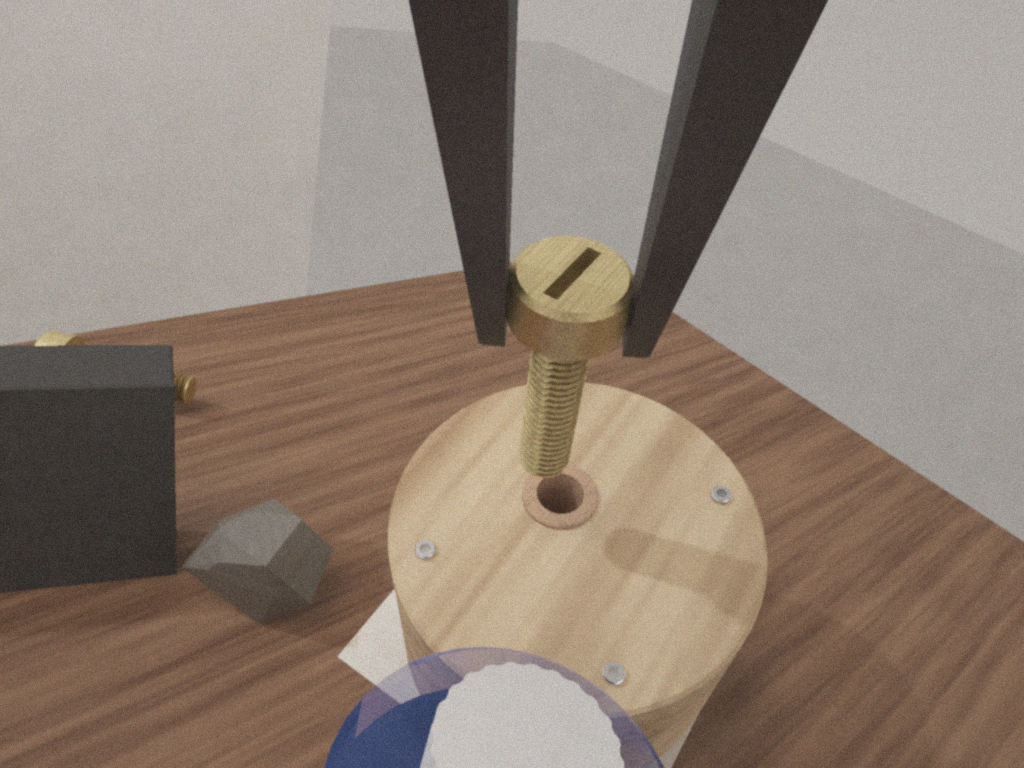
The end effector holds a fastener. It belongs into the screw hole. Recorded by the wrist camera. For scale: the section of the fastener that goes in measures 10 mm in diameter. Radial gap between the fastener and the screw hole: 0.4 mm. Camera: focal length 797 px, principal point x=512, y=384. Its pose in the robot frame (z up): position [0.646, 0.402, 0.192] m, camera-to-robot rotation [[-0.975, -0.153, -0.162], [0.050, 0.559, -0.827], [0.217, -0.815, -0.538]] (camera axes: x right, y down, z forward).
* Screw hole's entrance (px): x=560, y=493
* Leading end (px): x=543, y=458
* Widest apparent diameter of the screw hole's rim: 48 px
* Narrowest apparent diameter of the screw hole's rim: 40 px
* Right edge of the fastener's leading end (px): x=568, y=461
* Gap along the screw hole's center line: 2.28 cm
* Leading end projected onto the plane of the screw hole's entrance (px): x=537, y=517
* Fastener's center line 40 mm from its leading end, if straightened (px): x=559, y=312

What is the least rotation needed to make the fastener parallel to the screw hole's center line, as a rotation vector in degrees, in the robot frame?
[0, 2, 0]

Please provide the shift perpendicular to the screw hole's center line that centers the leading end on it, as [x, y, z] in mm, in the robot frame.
[-5.1, -5.9, 2.8]

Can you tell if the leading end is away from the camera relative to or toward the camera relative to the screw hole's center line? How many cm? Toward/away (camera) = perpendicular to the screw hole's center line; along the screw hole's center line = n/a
Toward, 0.70 cm

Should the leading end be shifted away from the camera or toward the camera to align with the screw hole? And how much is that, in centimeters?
Away, 0.70 cm

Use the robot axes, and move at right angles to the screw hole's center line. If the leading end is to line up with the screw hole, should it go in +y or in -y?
-y

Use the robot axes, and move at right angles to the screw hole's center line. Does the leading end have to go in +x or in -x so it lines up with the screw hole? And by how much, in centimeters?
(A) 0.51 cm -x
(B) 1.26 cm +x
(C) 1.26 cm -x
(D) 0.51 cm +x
A

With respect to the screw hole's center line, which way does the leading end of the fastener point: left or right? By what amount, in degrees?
Left, 2°

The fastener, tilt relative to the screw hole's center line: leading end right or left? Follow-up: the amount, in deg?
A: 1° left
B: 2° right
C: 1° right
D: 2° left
D

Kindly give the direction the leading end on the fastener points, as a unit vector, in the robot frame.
[-0.16, -0.28, -0.95]
